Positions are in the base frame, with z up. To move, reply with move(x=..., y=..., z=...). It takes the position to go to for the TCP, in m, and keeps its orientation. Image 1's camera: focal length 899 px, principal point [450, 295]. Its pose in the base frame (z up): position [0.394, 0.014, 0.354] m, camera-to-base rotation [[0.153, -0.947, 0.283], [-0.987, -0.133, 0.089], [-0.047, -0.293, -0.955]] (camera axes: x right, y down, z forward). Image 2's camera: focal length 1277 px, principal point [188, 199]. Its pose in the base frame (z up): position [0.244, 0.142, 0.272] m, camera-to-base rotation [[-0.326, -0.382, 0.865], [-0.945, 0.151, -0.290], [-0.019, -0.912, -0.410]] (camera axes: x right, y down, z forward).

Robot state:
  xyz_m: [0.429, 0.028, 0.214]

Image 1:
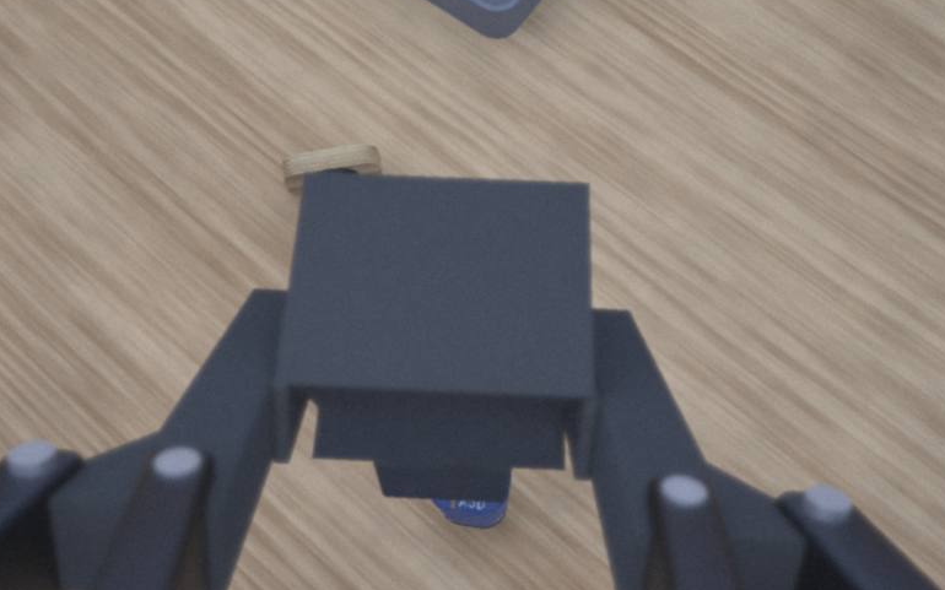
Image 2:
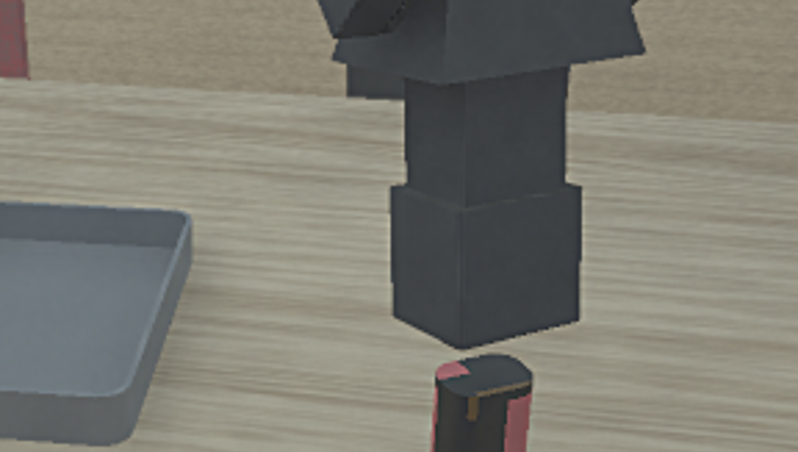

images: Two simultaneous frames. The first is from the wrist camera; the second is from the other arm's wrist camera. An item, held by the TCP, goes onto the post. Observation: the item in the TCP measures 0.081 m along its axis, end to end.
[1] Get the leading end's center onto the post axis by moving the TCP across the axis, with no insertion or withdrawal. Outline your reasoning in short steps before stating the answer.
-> Now at [0.429, 0.028, 0.214]
Move by [0.002, -0.002, 0.000]
x: 0.429 + 0.002 = 0.431
y: 0.028 - 0.002 = 0.026
z: 0.214 + 0.000 = 0.214
Answer: move(x=0.431, y=0.026, z=0.214)

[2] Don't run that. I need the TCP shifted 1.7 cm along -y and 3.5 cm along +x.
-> move(x=0.464, y=0.011, z=0.214)
